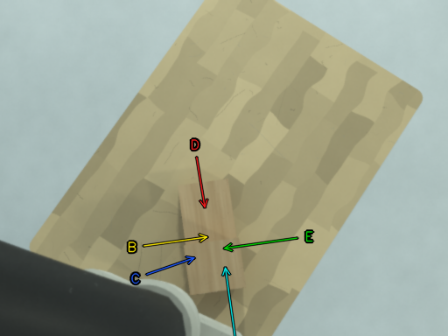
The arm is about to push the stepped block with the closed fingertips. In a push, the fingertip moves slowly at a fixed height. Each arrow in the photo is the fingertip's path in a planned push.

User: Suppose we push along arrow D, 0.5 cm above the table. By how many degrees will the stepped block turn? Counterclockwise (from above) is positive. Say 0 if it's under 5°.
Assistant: 0
